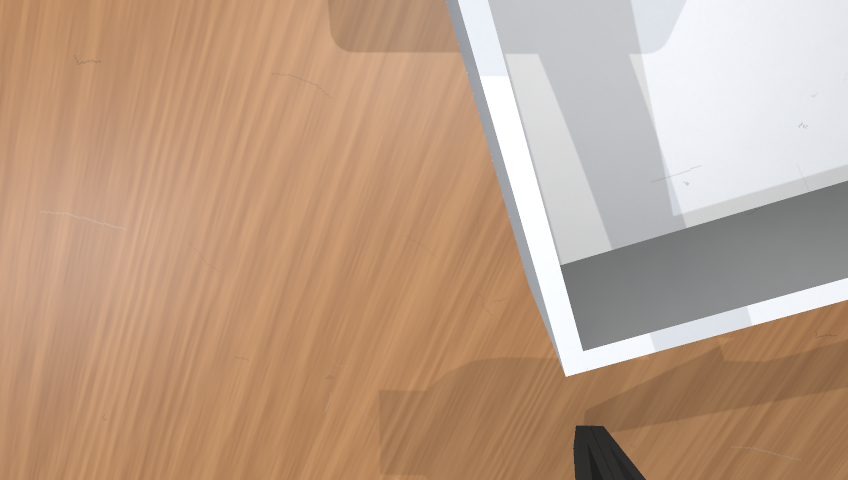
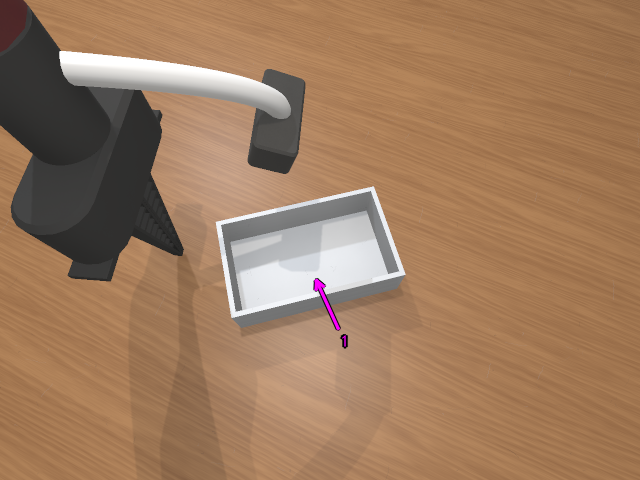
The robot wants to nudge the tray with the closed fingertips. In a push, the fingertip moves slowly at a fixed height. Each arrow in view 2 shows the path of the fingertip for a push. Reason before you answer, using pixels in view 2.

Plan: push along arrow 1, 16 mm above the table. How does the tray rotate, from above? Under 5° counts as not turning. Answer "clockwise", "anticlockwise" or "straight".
Center of mass: (308, 258)
Path: (338, 328) to (316, 280)
Looking along the push, its line passes 2 mm left of the center of mass.
That leaves almost no lever to turn it.
Answer: straight
